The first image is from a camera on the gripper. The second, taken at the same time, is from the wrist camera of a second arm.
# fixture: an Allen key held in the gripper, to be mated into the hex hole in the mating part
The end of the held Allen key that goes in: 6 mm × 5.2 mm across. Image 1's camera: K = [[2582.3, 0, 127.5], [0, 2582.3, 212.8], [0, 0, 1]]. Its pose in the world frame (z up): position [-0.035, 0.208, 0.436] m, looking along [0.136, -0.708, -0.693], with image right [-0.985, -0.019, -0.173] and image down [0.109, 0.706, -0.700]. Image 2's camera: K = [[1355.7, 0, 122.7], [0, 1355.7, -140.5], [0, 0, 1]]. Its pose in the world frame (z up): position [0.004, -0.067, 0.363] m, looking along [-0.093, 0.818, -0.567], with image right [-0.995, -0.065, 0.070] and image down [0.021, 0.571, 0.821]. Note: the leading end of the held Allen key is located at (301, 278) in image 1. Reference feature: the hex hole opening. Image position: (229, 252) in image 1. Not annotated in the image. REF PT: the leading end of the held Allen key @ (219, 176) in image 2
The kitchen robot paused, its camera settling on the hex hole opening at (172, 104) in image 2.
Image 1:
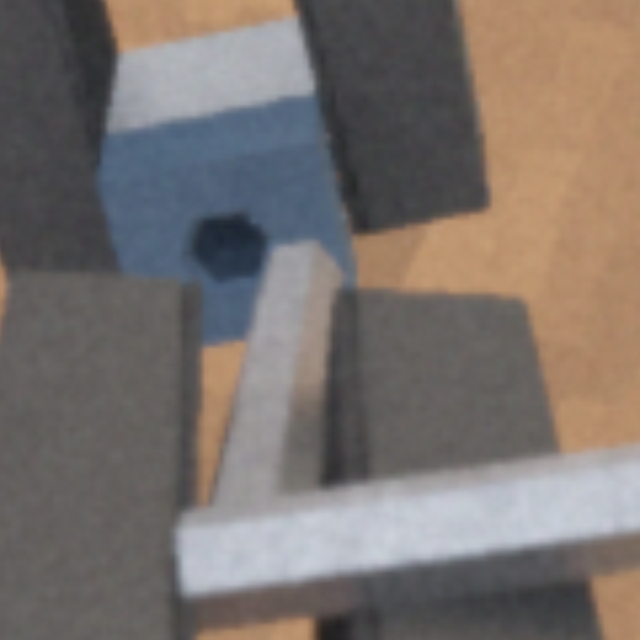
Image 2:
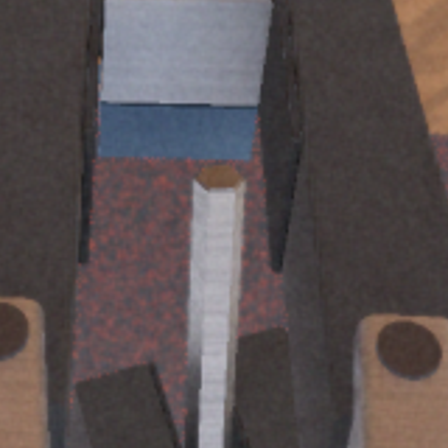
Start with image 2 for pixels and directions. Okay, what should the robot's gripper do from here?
Swing the Allen key's tail end 4° left and 15° to the far side, pivoting on its tip. Shift the Allen key 6.3 mm left and 1.2 mm to the far side. Then guide it straight in.
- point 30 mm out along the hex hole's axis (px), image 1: (212, 474)
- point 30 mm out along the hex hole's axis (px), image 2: (157, 266)
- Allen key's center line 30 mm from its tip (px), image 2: (210, 379)
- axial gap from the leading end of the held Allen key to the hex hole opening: 9.8 mm
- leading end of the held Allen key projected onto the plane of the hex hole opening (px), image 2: (227, 119)
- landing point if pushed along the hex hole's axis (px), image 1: (303, 213)
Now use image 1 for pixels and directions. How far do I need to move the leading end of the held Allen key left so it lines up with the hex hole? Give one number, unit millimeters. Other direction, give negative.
5.3
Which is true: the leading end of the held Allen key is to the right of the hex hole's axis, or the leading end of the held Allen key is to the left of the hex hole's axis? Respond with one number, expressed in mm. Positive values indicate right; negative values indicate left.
5.3
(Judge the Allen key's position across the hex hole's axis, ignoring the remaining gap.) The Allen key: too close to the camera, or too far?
Too close
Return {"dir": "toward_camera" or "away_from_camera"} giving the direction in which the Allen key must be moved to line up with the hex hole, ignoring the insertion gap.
{"dir": "away_from_camera"}
